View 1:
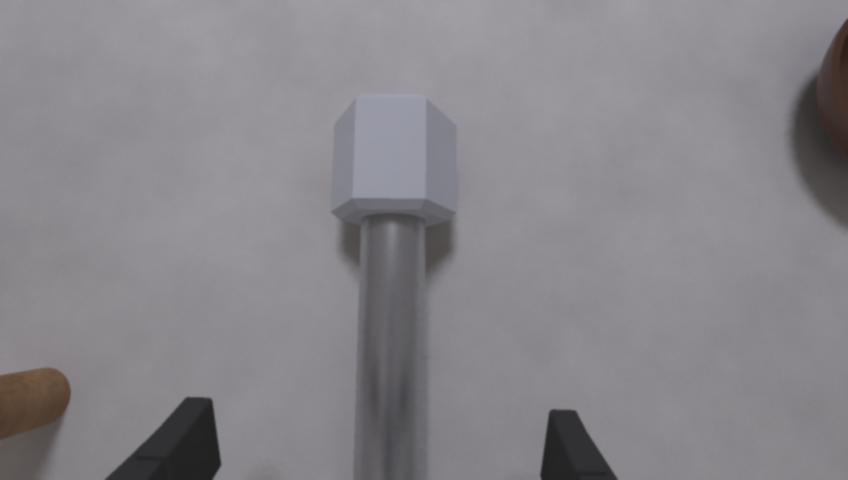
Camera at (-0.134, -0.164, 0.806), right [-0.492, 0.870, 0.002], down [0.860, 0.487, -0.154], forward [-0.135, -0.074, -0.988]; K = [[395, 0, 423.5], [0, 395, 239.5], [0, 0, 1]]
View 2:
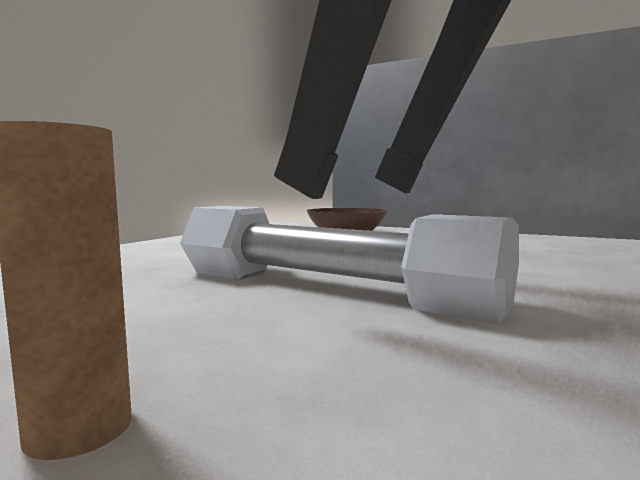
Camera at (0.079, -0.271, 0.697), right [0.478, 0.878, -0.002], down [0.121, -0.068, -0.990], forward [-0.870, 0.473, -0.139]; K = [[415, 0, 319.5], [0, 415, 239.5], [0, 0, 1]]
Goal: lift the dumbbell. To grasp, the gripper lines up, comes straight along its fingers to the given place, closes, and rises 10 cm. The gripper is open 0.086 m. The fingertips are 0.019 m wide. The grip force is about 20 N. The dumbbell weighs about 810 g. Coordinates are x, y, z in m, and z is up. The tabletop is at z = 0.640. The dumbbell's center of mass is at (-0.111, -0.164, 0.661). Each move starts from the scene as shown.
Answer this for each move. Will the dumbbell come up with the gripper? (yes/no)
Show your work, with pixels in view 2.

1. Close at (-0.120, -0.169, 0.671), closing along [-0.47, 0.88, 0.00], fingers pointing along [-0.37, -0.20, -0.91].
Open fingertips: (256, 239) and (349, 223)
Their height above the table: 0.031 m
Way in: clear.
The fingers overlap it by 0.006 m from their tips.
They meet a corner or a slope.
That's too steep for friction to hold.
Answer: no

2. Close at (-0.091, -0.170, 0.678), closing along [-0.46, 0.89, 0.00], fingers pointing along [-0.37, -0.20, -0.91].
Open fingertips: (277, 230) and (375, 215)
Their height above the table: 0.038 m
Way in: clear.
Between the pads: nothing. They close 0.002 m short of it.
Answer: no
